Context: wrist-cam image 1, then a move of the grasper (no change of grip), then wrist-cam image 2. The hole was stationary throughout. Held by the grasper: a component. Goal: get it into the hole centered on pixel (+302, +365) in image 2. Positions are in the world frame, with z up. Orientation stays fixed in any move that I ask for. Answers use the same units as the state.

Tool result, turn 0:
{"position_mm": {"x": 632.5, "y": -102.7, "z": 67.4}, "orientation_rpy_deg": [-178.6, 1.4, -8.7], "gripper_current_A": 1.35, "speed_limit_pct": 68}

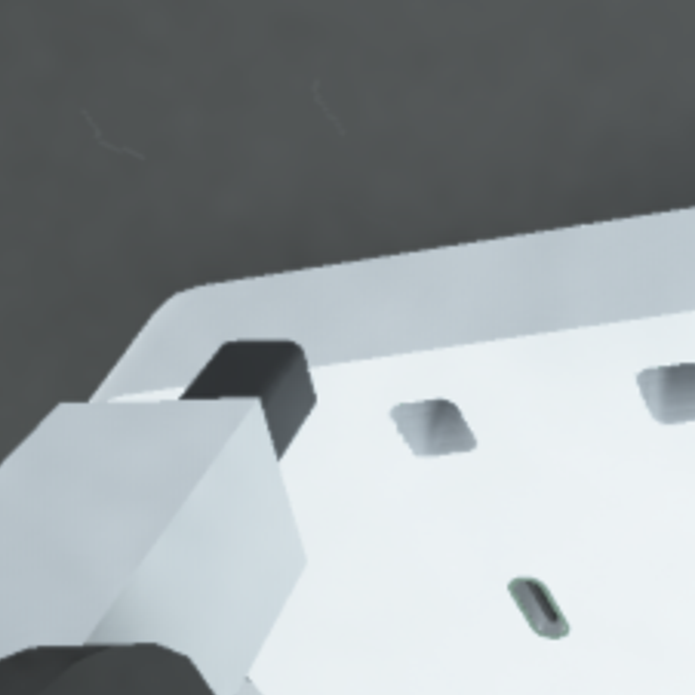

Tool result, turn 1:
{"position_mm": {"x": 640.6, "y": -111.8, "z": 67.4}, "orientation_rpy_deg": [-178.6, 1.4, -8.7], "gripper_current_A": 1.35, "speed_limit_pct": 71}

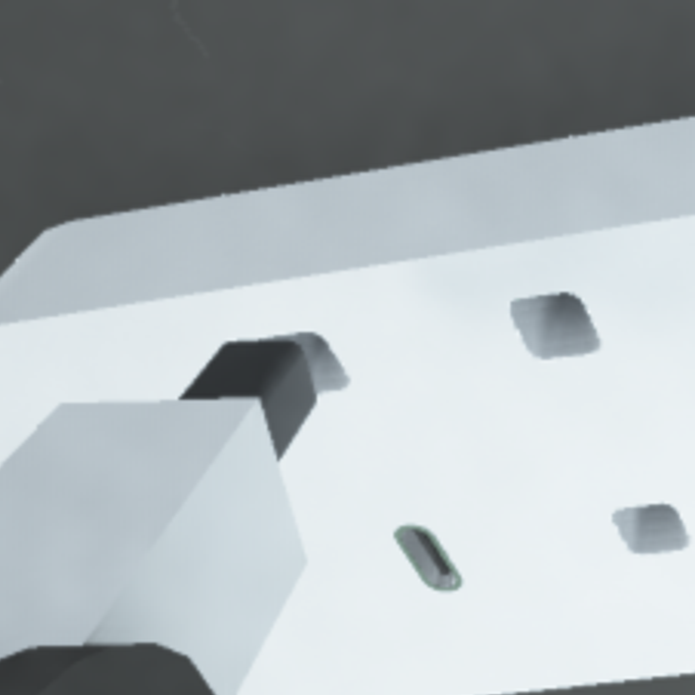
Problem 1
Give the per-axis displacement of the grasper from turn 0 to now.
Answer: {"x": 8.1, "y": -9.1, "z": 0.0}
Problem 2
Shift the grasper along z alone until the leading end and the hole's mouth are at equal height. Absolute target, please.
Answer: {"x": 640.6, "y": -111.8, "z": 54.6}
